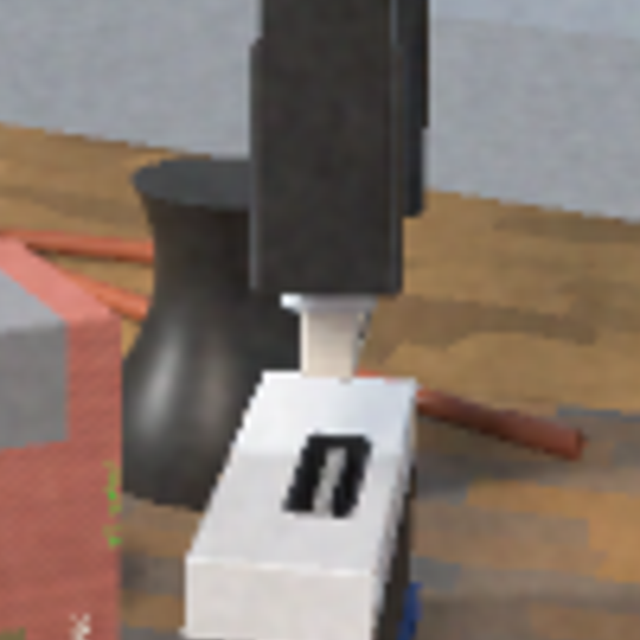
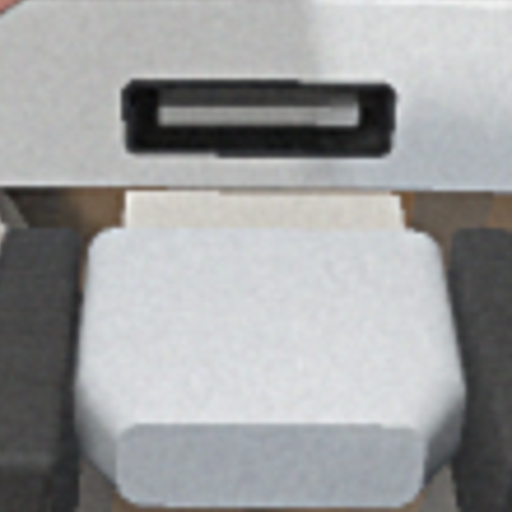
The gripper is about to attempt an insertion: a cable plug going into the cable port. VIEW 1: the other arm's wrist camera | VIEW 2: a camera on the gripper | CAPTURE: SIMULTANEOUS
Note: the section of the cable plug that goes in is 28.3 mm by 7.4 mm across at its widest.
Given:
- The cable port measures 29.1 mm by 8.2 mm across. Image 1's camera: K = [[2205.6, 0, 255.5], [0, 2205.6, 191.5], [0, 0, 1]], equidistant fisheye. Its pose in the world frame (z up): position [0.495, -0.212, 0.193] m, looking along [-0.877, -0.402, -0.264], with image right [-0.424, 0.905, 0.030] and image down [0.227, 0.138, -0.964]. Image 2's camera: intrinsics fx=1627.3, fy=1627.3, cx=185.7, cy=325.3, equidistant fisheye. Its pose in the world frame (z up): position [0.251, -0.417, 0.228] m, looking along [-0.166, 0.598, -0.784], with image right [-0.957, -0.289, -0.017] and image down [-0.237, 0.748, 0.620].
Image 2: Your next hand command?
It's lined up and straight, so slide it straight in.
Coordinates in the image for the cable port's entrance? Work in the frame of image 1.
(329, 473)
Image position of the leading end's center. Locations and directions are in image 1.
(337, 345)
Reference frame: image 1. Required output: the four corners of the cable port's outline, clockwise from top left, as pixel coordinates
(313, 435), (366, 439), (346, 514), (289, 509)
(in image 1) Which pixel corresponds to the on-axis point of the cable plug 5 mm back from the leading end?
(338, 312)
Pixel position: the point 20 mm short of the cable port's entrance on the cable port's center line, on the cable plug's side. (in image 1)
(335, 345)
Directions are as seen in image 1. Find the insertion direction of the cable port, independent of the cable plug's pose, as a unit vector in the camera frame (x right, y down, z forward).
[-0.03, 0.96, 0.26]
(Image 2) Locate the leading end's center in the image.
(262, 220)
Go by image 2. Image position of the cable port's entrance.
(259, 119)
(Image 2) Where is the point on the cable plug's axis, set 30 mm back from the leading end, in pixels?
(268, 409)
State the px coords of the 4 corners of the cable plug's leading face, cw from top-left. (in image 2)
(125, 189), (400, 193), (394, 251), (127, 248)
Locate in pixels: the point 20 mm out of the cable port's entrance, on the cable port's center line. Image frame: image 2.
(262, 218)
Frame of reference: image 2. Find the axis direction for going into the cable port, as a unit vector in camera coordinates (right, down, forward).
[0.02, -0.62, 0.78]
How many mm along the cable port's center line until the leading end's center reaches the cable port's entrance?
20.0 mm
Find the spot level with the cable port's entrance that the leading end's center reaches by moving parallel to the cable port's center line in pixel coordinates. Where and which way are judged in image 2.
(258, 121)
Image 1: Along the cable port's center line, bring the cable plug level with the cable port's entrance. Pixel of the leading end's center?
(331, 473)
